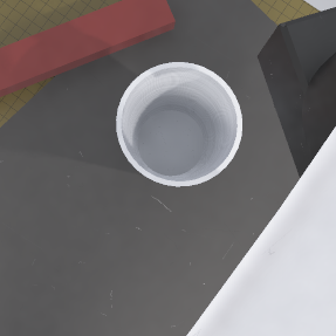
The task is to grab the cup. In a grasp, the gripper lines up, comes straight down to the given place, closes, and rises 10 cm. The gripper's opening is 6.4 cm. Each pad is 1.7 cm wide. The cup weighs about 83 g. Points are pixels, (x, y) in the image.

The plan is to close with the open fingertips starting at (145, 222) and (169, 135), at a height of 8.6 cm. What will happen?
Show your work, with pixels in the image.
Way in: clear.
The fingers overlap it by 1.6 cm from their tips.
Width at the pads: 0.7 cm
Once gripped, the pads press on it about 10° from head-on.
Weight: about 83 g
Center of mass: (174, 134), 4.1 cm horizontally from the middle of where it's gripped
The pads can hold that.
Answer: It's held firmly, and lifts cleanly.
